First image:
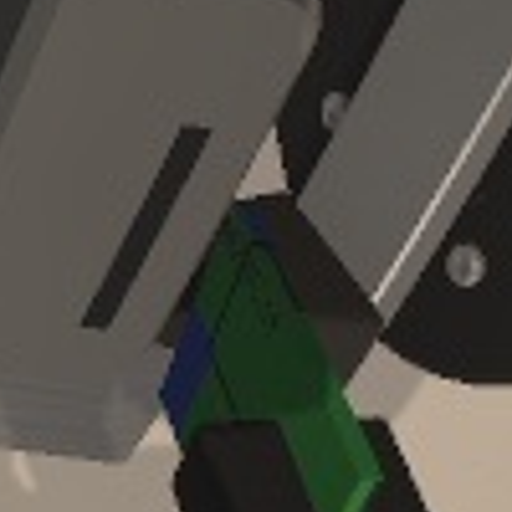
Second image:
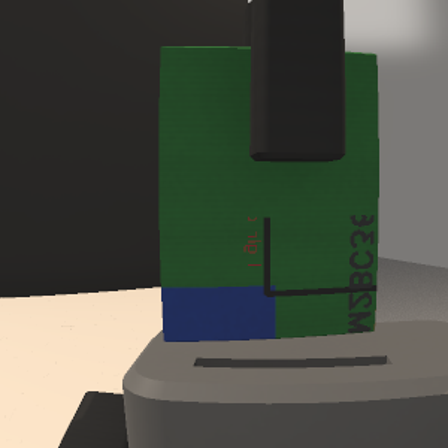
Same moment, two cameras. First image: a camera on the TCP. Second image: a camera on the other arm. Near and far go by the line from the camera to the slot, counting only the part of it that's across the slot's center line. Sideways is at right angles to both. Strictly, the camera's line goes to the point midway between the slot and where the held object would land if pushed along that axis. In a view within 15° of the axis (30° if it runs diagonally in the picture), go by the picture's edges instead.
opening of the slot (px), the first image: (143, 232)
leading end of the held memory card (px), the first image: (203, 302)
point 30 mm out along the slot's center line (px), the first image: (237, 478)
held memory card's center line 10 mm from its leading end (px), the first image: (236, 380)
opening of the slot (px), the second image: (293, 363)
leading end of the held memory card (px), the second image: (271, 336)
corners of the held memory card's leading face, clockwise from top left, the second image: (164, 336), (368, 326), (374, 332), (163, 342)
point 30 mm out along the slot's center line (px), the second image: (294, 125)
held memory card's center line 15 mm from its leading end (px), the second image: (271, 204)
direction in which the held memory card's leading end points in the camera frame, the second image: [0.00, 1.00, 0.02]
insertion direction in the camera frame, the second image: [0.00, 1.00, -0.01]
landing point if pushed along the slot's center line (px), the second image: (271, 381)
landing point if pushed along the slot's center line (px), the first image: (186, 261)

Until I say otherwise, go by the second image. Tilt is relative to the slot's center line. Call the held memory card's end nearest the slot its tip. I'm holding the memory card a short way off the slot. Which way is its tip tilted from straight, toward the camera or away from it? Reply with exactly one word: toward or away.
away

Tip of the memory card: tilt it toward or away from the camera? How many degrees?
Toward, 2°

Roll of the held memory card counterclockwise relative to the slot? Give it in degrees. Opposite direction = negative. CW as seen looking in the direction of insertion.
8

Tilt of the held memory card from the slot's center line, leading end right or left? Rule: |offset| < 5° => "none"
none

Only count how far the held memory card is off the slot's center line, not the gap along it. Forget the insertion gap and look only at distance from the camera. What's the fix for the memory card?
Move it away from the camera.

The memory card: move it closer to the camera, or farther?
Farther

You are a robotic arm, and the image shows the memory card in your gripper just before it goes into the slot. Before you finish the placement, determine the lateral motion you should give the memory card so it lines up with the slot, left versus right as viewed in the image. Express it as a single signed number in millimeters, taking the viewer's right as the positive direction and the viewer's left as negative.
+2.6 mm
